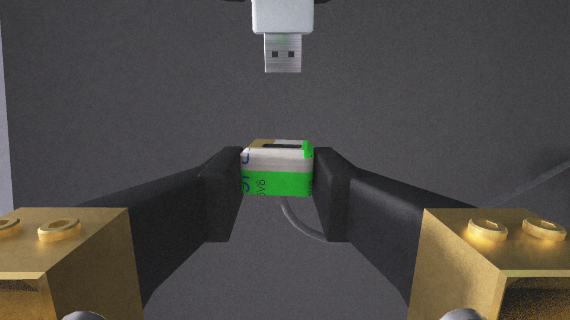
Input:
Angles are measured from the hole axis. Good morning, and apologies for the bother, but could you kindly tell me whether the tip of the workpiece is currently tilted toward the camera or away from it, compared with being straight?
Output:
Away
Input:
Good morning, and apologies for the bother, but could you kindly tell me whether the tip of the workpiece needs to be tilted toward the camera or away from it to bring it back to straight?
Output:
Toward
